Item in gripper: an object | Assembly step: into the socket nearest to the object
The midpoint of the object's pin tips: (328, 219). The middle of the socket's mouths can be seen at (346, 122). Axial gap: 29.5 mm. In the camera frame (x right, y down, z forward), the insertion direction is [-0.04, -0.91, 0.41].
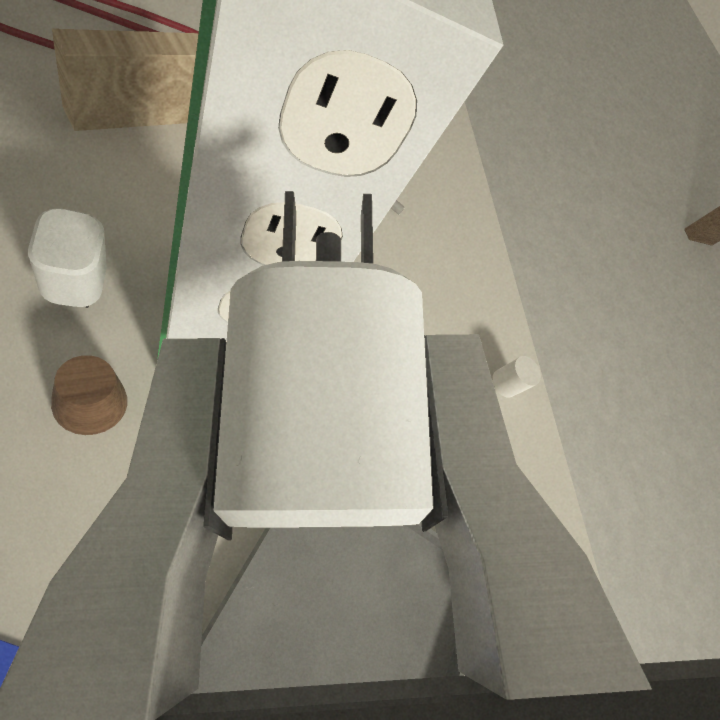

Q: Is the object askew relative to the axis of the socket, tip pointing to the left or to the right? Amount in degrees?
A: 2° right
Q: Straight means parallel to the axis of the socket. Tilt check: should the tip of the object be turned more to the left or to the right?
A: left
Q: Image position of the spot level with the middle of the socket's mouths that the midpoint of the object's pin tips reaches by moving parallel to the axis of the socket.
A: (326, 105)
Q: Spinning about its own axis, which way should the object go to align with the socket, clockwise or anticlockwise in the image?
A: It should go clockwise.
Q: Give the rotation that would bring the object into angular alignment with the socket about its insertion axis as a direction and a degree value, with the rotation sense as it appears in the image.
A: clockwise 20 deg
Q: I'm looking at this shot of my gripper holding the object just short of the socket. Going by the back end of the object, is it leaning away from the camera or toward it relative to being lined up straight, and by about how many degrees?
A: Away from the camera, 7°
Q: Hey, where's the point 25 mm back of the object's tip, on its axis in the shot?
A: (327, 352)
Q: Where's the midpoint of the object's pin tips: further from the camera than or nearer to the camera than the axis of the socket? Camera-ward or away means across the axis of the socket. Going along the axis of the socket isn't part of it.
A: nearer
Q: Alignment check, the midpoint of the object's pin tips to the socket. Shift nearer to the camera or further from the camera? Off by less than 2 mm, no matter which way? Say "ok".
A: further
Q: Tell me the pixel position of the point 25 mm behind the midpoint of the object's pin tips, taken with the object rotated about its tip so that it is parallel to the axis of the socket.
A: (330, 344)
